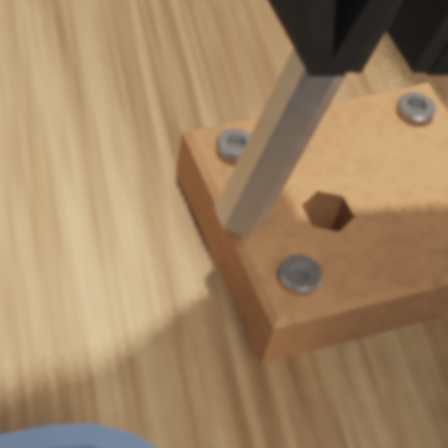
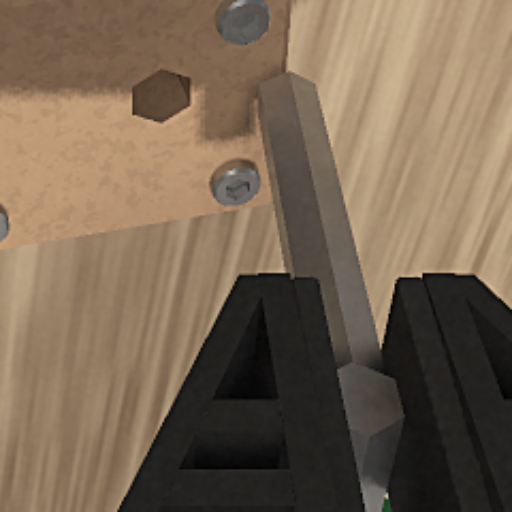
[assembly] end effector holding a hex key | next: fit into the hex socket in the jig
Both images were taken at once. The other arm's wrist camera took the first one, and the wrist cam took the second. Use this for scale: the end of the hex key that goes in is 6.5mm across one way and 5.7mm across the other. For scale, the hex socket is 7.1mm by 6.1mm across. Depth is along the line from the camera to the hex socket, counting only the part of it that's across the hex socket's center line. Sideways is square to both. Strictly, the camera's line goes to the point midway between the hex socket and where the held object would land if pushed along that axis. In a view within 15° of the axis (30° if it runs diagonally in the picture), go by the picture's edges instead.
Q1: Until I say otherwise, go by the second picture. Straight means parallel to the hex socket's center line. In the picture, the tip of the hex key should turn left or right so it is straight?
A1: left
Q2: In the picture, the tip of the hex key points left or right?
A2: right
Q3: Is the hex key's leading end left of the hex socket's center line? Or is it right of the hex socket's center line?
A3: right
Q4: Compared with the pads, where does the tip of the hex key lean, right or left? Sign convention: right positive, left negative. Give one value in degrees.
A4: 0
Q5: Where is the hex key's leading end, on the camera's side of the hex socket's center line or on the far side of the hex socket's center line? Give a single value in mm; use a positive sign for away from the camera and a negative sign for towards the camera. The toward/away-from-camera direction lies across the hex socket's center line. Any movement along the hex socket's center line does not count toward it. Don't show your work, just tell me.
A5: 5.4
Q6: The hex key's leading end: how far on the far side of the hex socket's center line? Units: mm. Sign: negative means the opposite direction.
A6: 5.4
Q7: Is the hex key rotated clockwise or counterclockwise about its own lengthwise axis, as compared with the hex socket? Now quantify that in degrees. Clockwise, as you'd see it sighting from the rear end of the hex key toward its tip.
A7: 2° clockwise
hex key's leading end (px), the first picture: (237, 218)
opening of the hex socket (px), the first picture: (328, 211)
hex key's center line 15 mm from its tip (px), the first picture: (280, 136)
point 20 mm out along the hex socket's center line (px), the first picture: (366, 104)
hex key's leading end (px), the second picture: (285, 93)
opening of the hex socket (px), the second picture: (161, 96)
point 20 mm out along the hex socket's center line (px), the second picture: (217, 234)
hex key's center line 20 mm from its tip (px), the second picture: (314, 234)
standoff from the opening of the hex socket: 1.6 mm
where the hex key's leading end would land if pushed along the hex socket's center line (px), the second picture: (280, 84)
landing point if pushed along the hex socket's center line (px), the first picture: (235, 226)
